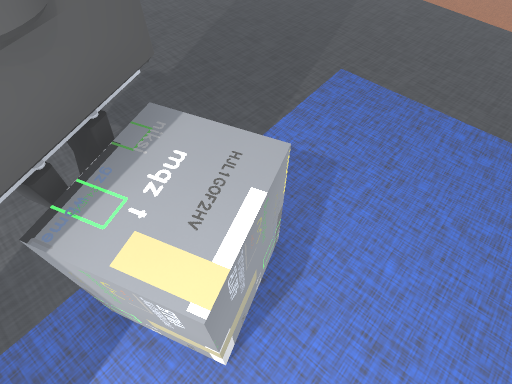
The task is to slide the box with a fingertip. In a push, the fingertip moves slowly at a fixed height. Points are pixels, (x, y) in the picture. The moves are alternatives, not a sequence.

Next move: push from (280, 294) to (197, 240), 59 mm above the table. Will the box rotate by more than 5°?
No

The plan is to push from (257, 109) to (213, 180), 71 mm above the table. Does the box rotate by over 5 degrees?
No.

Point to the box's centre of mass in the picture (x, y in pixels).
(189, 238)

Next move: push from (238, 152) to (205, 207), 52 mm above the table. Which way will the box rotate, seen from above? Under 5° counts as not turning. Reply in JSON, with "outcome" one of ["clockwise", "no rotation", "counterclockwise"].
{"outcome": "no rotation"}

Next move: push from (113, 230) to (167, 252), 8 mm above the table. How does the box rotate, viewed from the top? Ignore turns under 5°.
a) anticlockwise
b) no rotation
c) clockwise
b

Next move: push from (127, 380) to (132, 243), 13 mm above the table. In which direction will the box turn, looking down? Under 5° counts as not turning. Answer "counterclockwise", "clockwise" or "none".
clockwise

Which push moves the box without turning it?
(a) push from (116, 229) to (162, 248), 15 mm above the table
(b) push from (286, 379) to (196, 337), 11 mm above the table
(a)
